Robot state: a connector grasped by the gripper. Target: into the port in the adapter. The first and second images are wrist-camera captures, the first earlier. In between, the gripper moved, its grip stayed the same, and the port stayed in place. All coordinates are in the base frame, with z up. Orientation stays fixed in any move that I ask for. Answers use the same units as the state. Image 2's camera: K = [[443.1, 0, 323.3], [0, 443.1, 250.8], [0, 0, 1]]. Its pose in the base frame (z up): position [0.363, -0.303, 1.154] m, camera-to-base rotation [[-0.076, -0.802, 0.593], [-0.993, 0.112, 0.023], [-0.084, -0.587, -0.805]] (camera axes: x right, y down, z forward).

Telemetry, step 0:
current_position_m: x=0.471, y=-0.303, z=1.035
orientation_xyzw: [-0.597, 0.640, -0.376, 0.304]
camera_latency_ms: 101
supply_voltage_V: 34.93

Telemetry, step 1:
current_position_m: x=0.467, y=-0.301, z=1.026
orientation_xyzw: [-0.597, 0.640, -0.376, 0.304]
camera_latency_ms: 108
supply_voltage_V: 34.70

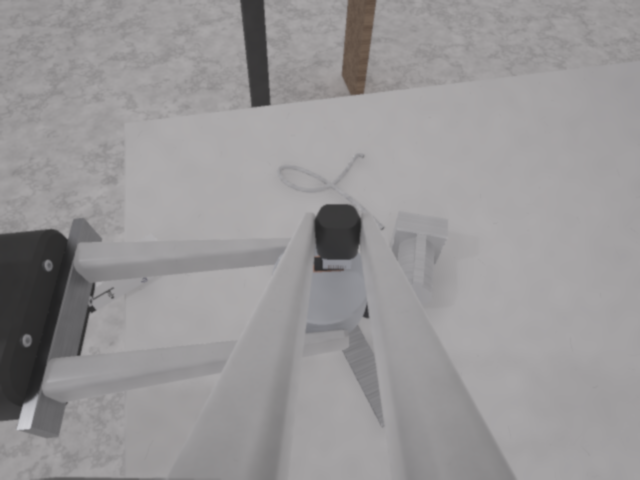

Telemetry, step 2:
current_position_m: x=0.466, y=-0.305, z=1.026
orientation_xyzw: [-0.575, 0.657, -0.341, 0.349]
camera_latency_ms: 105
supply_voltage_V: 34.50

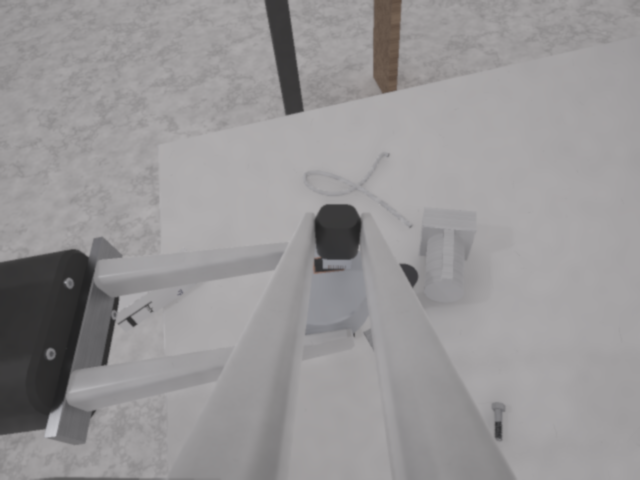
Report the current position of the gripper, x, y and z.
x=0.466, y=-0.305, z=1.026
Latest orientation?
[-0.575, 0.657, -0.341, 0.349]
